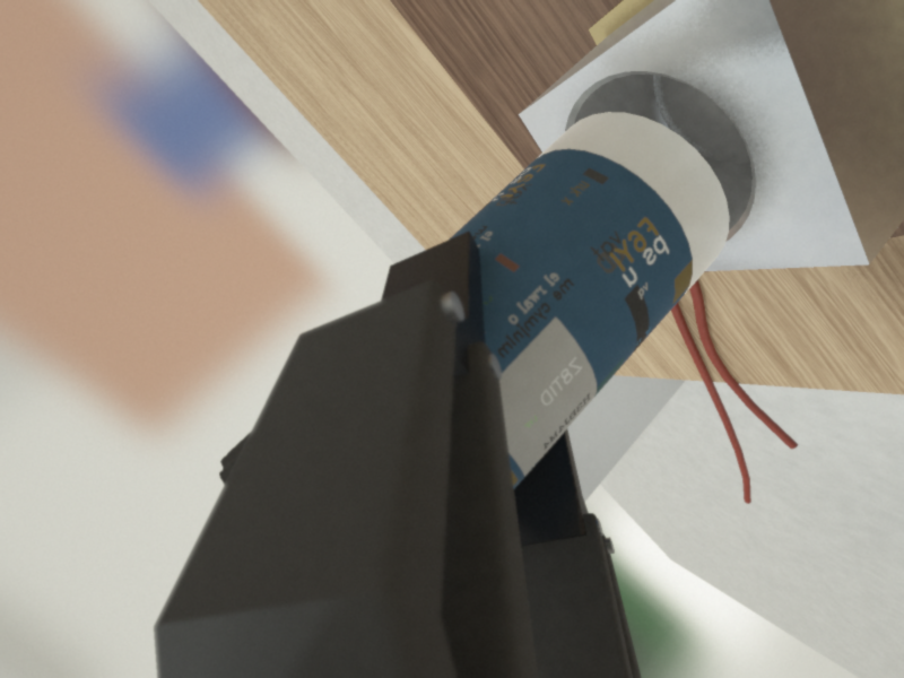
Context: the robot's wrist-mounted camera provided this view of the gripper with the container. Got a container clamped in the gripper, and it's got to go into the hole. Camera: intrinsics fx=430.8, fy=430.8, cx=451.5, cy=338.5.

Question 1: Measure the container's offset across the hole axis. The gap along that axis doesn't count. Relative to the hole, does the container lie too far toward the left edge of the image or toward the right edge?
It lies too far toward the right edge.
